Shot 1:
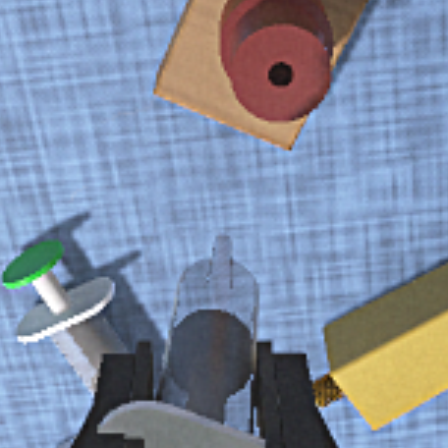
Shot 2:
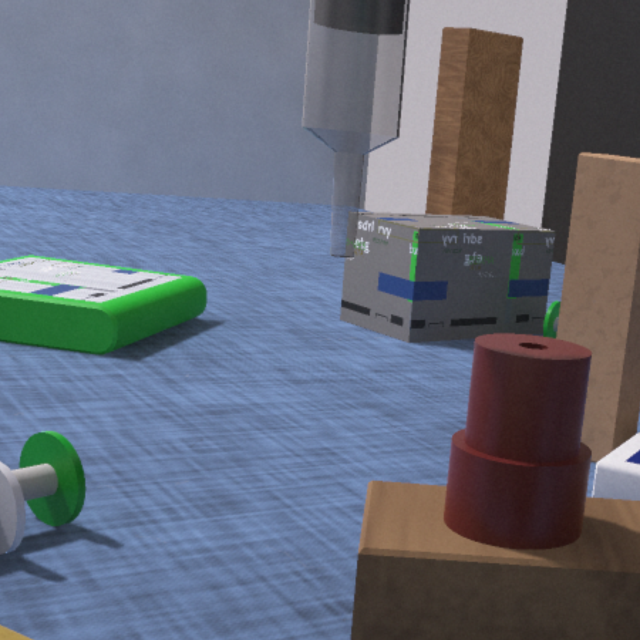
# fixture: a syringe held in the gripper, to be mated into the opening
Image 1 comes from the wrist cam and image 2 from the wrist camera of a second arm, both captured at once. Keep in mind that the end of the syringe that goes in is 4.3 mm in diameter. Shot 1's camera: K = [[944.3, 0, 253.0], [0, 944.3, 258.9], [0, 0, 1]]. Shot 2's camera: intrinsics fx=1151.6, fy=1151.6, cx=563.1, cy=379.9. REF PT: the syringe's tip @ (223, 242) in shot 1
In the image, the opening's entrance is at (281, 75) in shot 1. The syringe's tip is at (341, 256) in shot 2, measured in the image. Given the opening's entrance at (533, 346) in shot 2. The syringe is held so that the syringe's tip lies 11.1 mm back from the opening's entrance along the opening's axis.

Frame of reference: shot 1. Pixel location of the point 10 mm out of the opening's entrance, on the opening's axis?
(284, 94)
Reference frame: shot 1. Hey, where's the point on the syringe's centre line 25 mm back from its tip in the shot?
(215, 315)
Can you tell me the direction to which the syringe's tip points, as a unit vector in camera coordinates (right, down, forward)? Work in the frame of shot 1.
[0.02, -0.49, 0.87]
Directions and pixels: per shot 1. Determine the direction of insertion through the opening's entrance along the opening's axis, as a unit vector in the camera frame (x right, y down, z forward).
[-0.03, -0.50, 0.87]
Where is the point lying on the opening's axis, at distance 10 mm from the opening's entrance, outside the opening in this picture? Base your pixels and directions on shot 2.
(540, 282)
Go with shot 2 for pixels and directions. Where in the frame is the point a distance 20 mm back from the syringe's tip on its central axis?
(351, 118)
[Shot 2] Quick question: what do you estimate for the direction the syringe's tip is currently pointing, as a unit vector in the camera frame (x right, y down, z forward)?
[-0.10, 0.98, 0.17]
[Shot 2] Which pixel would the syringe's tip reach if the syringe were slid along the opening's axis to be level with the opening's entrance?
(336, 329)
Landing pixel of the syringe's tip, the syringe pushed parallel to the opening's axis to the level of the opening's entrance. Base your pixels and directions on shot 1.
(223, 215)
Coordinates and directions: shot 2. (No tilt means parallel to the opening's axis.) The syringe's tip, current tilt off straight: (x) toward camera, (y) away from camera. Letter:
x
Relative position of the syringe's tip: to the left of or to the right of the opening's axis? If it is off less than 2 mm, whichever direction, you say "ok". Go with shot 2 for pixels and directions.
Left
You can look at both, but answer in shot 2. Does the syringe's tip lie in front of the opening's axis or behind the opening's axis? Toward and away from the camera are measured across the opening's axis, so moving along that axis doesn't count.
In front
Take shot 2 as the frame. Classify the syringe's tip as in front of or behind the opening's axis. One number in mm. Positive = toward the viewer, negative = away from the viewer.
3
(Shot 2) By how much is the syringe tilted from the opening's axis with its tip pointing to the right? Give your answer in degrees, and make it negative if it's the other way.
1
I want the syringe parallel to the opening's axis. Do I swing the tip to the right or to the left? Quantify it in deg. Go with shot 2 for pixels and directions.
Left, 1 deg
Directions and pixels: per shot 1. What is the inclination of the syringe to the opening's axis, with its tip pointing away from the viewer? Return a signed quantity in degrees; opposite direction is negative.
1
